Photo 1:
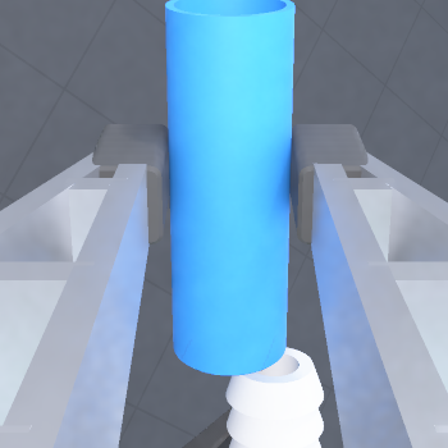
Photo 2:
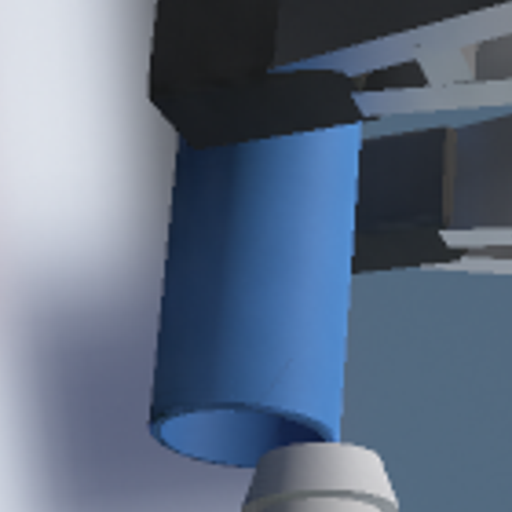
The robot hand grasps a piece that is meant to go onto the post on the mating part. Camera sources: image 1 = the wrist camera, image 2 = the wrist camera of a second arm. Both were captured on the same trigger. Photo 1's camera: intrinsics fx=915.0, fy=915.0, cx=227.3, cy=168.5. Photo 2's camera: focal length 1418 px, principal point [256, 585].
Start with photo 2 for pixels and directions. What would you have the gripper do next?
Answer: Swing the piece's back end 5° left, pivoting on its leading end. Shift the piece 7 mm right and 4 mm away from the camera. Then guide it straight on.
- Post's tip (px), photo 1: [274, 364]
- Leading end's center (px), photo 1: [229, 345]
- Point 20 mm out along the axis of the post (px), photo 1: [273, 234]
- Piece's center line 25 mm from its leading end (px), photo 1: [229, 190]
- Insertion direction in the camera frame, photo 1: [0.02, 0.96, 0.28]
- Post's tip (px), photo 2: [319, 463]
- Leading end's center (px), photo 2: [243, 439]
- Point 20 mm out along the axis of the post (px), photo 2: [316, 261]
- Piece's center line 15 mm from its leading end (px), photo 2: [256, 282]
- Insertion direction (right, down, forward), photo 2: [0.00, 0.97, -0.24]
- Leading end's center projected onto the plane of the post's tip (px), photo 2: [243, 448]
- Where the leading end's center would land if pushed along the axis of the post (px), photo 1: [229, 350]
